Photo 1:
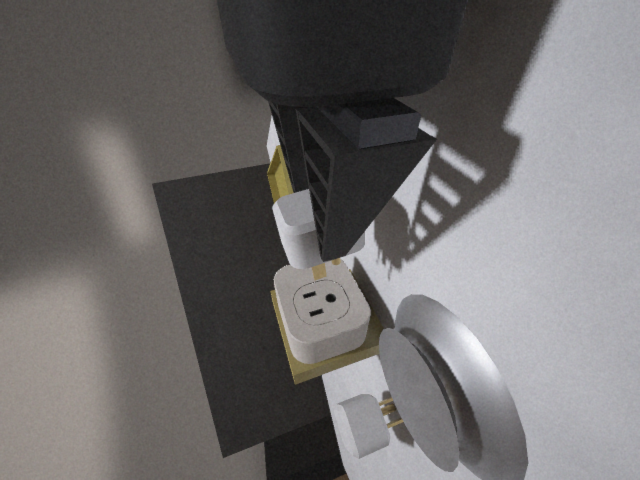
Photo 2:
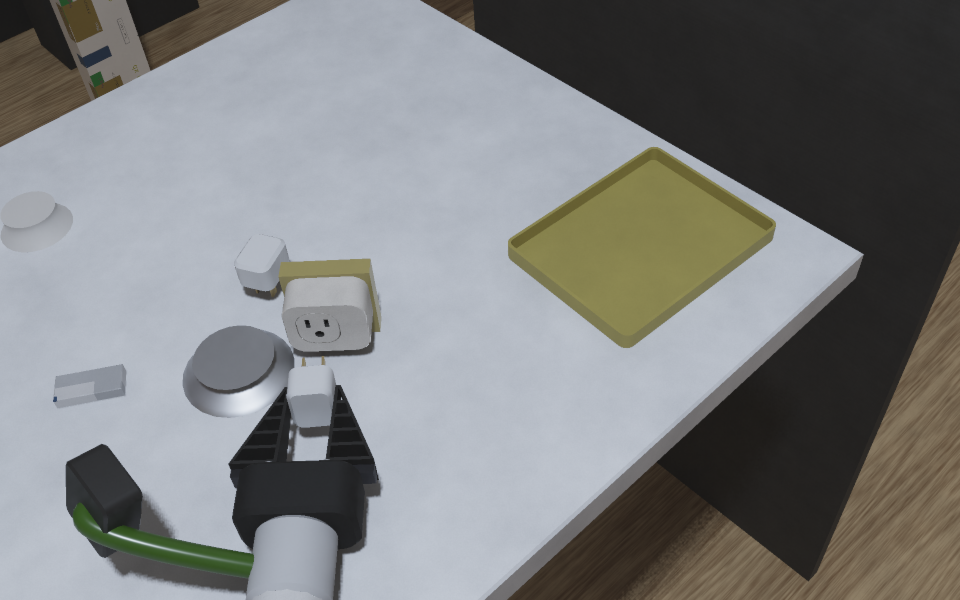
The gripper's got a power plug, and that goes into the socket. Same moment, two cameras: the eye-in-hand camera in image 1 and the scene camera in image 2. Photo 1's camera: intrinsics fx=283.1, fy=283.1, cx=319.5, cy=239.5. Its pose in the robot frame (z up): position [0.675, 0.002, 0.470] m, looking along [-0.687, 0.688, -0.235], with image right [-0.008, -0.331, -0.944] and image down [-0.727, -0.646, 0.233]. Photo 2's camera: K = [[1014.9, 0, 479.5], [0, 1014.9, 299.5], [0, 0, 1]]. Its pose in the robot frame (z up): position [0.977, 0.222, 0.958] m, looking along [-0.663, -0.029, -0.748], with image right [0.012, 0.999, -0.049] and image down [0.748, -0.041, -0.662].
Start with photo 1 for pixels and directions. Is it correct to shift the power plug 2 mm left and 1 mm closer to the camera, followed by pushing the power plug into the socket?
No. Swing the power plug's tail end 6 degrees right, pivoting on its tip. Then make that move, and slide it straight in.
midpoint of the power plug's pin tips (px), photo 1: (325, 266)
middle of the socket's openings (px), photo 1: (321, 300)
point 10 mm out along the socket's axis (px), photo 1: (321, 290)
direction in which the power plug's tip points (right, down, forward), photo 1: [0.11, 0.74, 0.66]
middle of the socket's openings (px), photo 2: (318, 328)
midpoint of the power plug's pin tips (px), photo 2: (315, 365)
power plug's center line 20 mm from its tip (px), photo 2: (313, 387)
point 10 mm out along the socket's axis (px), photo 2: (316, 339)
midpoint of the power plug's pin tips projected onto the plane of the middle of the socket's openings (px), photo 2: (319, 330)
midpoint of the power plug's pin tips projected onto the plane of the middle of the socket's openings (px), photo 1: (325, 299)

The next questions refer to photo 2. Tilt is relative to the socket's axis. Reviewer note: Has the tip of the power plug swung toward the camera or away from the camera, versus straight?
The tip has swung 6° away from the camera.

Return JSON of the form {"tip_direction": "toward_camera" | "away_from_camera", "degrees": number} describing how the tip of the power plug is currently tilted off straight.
{"tip_direction": "away_from_camera", "degrees": 6}
